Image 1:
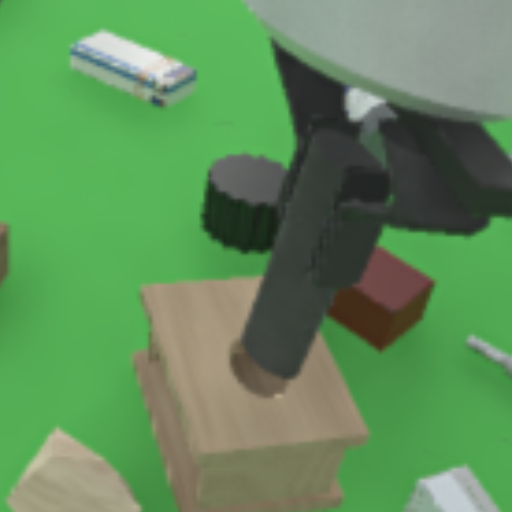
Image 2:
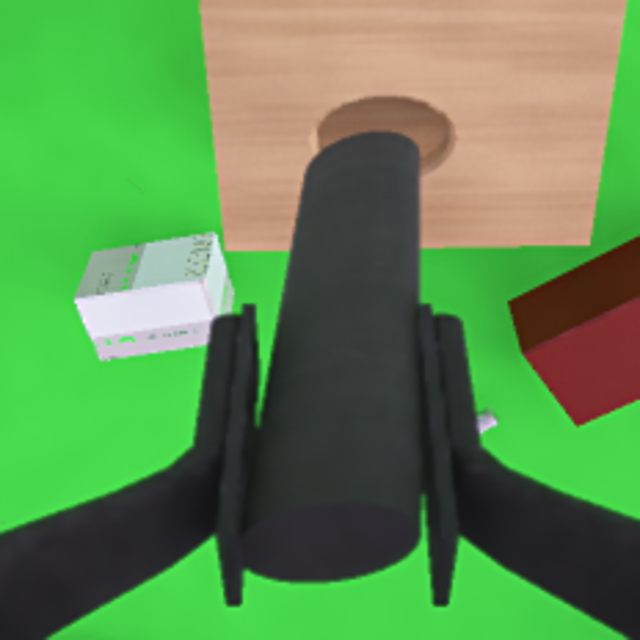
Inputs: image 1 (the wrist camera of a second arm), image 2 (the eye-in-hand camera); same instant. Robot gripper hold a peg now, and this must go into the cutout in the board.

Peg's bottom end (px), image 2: (361, 168)
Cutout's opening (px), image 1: (259, 366)
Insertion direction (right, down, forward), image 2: [0.00, -0.51, 0.86]
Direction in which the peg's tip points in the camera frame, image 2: [0.08, -0.57, 0.82]
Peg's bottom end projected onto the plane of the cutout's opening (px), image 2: (359, 142)
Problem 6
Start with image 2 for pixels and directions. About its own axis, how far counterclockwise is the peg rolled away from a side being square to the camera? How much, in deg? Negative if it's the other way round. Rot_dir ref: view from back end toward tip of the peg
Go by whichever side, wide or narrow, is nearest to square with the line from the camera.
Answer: 30
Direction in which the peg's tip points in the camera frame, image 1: [-0.13, 0.62, 0.77]
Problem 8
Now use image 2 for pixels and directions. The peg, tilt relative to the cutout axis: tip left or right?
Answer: Right
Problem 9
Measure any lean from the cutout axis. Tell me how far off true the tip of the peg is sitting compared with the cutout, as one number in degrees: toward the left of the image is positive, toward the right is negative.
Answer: -5°
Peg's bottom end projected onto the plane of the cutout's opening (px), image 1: (264, 376)
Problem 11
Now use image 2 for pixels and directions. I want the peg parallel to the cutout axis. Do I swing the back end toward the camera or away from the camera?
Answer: Toward
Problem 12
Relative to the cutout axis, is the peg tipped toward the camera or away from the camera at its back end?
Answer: Away
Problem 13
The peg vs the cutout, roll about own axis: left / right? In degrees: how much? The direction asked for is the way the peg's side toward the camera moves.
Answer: Left, 26 deg
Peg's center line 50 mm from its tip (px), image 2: (334, 447)
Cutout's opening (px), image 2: (383, 140)
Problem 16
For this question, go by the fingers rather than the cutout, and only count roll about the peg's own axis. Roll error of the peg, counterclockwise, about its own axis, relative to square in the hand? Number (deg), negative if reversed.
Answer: 27
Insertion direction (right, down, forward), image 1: [-0.05, 0.68, 0.74]
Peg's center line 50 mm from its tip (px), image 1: (333, 194)
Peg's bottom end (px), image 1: (270, 353)
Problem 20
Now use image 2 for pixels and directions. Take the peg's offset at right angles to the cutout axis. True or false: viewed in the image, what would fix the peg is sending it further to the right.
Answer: True
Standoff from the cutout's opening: 8 mm
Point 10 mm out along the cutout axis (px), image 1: (266, 337)
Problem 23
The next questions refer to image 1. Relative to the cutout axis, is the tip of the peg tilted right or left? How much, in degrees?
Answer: Left, 6 deg
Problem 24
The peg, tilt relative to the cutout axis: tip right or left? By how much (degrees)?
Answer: Left, 6 deg
